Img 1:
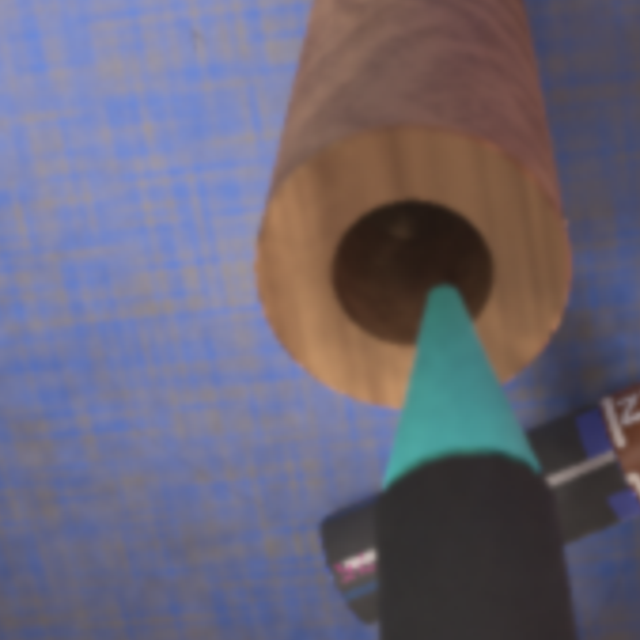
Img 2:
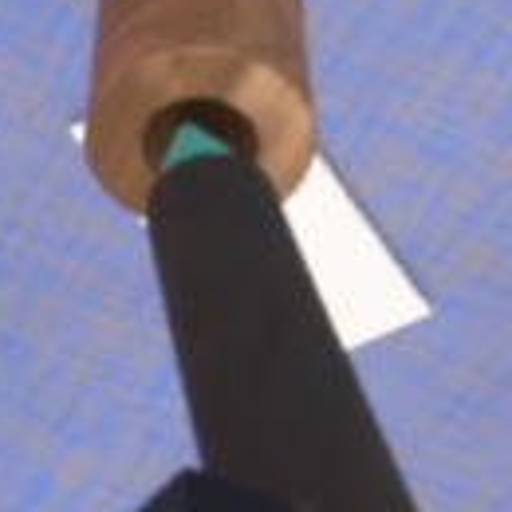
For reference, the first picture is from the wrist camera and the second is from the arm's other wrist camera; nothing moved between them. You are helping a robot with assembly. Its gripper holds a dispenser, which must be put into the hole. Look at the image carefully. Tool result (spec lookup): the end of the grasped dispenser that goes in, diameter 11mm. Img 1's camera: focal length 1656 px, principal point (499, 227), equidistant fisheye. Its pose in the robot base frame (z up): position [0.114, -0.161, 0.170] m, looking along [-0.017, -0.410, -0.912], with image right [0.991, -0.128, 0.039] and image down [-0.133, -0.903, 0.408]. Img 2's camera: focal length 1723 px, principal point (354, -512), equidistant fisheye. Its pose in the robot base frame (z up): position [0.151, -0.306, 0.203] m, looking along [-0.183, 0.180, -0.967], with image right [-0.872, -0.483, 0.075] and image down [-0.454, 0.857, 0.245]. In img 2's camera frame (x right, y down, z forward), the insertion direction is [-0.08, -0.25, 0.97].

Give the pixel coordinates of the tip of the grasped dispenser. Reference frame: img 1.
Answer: (443, 297)

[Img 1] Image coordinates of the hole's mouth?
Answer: (412, 274)

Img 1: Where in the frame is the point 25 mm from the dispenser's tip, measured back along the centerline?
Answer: (471, 568)

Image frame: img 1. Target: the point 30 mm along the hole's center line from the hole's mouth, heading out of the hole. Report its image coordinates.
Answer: (408, 500)

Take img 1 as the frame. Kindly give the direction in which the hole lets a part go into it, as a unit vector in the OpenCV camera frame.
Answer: [-0.04, -0.41, 0.91]

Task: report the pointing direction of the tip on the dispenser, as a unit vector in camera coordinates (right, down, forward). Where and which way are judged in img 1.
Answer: [-0.09, -0.65, 0.75]

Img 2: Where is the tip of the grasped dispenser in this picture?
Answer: (188, 134)

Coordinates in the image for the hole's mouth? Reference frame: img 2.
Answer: (200, 145)

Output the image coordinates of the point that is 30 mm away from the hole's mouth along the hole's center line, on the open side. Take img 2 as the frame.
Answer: (199, 344)

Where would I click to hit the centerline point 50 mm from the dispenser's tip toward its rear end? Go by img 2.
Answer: (261, 364)

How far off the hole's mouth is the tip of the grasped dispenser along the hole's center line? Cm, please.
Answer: 0.14 cm

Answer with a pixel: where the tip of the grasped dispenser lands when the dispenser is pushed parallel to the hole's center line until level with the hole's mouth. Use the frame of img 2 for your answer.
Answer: (188, 127)

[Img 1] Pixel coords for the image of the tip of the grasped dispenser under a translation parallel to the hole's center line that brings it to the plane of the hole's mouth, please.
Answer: (443, 289)

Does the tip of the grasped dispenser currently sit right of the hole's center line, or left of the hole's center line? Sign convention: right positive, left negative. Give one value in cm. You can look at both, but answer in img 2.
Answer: -0.12

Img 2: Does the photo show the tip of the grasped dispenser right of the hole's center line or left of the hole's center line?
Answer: left

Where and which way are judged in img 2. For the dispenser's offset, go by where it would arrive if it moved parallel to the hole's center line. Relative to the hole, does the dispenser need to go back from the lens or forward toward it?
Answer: Back from the lens, 2.3 mm.

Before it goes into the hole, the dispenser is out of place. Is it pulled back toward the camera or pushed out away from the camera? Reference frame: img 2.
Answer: Pulled back

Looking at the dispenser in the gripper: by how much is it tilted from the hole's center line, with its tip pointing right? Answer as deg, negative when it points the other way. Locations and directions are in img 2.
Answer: -6

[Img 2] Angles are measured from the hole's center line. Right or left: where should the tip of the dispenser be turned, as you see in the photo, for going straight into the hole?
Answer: right

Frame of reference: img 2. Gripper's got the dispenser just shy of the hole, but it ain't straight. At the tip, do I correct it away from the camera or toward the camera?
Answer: Toward

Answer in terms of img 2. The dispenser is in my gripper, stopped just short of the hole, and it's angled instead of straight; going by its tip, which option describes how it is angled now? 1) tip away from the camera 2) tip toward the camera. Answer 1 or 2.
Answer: 1
